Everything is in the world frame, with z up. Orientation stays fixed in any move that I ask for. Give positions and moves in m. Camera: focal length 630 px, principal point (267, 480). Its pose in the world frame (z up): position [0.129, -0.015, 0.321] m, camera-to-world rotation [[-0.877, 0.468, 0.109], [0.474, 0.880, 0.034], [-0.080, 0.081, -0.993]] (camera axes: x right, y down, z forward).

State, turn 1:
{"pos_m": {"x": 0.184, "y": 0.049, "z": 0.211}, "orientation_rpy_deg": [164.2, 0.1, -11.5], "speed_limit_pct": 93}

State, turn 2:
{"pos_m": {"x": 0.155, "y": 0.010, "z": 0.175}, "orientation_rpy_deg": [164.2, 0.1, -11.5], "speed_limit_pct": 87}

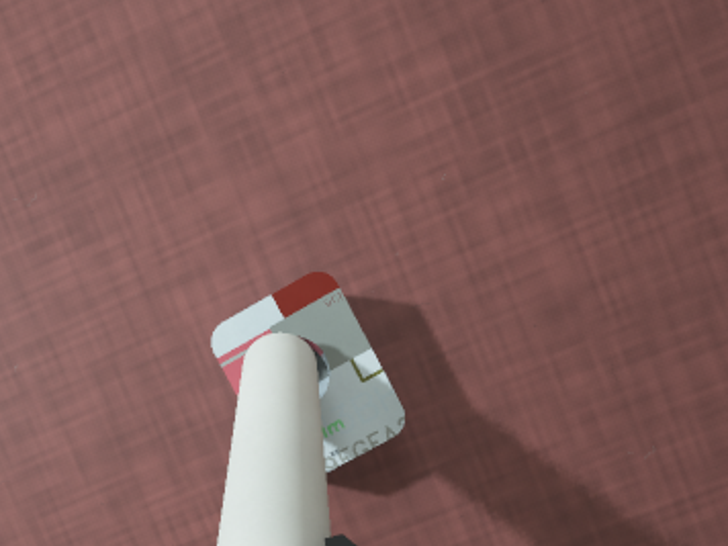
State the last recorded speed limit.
87%
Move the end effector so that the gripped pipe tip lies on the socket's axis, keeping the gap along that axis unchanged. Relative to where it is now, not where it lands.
{"x": -0.003, "y": 0.004, "z": 0.000}
